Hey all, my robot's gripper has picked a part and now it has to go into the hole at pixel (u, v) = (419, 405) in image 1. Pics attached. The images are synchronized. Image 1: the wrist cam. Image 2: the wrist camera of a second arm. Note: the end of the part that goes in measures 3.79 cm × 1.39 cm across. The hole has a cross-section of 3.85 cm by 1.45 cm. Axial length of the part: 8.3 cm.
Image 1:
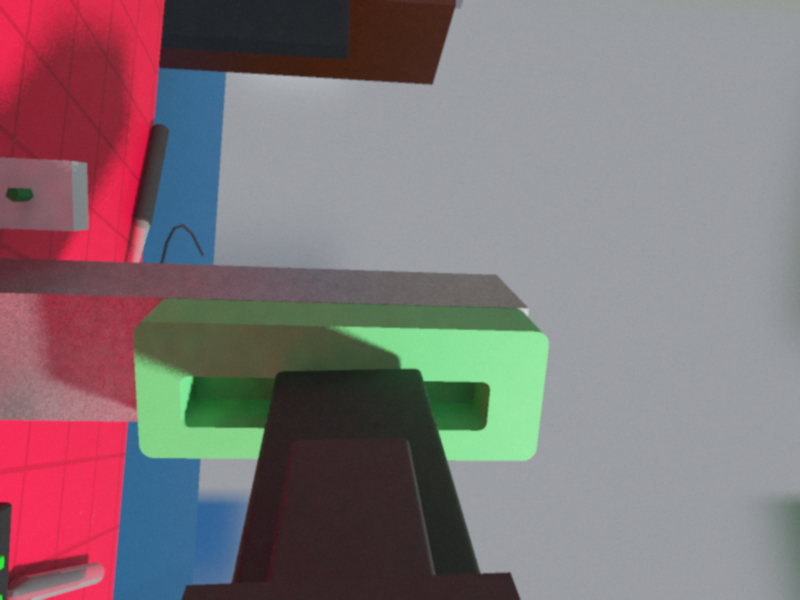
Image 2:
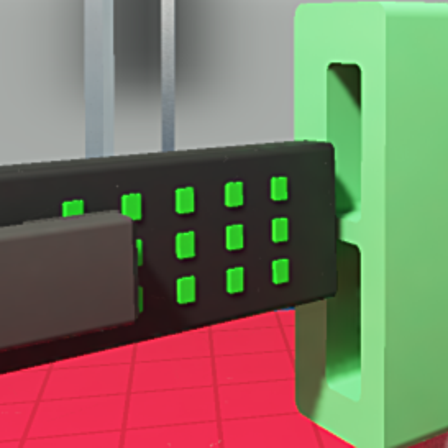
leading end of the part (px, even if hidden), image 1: (349, 393)
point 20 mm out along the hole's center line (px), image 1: (428, 440)
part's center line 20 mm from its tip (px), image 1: (350, 430)
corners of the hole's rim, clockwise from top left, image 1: (348, 379), (491, 382), (486, 430), (347, 429)
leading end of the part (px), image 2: (320, 216)
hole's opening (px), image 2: (343, 141)
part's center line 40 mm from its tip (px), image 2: (173, 239)
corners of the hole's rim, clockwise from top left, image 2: (326, 61), (361, 63), (361, 223), (326, 214)
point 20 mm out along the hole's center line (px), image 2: (273, 147)
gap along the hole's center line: 3.4 mm
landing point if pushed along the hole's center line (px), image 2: (331, 215)
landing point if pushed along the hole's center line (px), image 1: (349, 387)
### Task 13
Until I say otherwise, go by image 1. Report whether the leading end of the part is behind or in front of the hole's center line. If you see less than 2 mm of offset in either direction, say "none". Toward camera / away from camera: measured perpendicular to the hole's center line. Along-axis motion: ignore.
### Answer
in front
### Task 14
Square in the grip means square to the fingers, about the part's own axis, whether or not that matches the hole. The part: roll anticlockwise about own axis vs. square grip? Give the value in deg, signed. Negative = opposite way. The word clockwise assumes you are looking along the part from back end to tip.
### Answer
0
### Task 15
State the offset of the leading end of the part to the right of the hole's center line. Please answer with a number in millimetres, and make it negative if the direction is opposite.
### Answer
-17.9
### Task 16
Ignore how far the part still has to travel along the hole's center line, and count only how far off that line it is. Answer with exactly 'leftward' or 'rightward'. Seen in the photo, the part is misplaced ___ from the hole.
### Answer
leftward
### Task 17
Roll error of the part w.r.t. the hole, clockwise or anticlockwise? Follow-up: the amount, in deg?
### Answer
anticlockwise, 2°
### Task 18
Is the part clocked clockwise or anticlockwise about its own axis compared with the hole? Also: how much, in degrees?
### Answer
anticlockwise, 2°
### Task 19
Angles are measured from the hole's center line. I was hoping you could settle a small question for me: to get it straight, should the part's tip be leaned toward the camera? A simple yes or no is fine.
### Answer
No
